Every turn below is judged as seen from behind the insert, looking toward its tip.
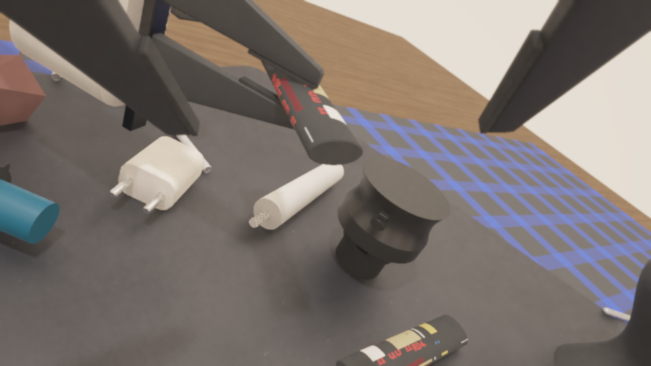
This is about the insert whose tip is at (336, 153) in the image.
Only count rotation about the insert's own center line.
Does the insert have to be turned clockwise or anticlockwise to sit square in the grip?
anticlockwise
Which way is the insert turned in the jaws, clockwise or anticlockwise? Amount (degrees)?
8° clockwise
